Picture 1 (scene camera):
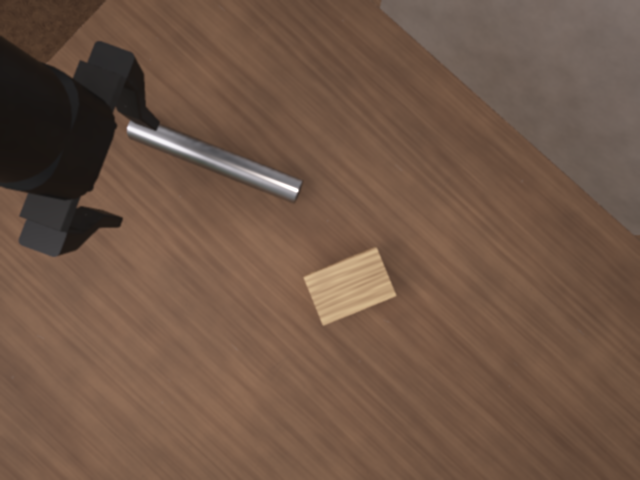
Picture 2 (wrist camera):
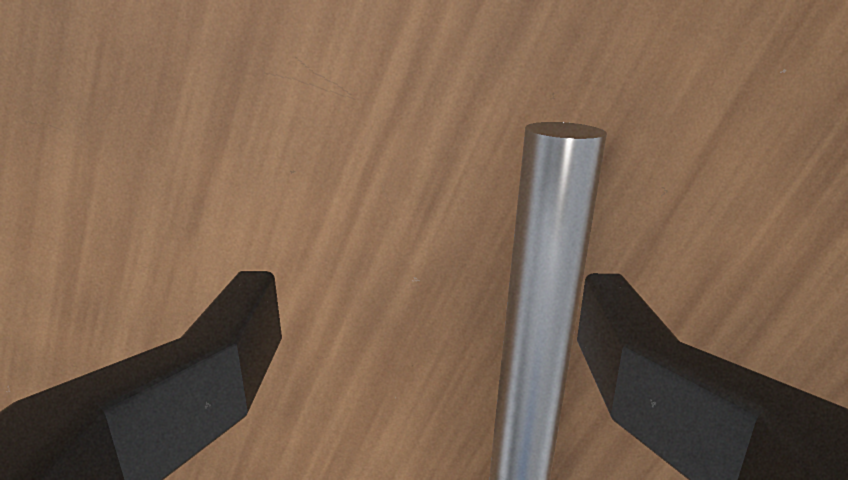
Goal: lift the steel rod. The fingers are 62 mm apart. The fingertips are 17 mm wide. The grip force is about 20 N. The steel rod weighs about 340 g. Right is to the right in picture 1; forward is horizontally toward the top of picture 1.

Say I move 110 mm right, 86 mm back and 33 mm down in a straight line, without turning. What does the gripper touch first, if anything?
Nothing
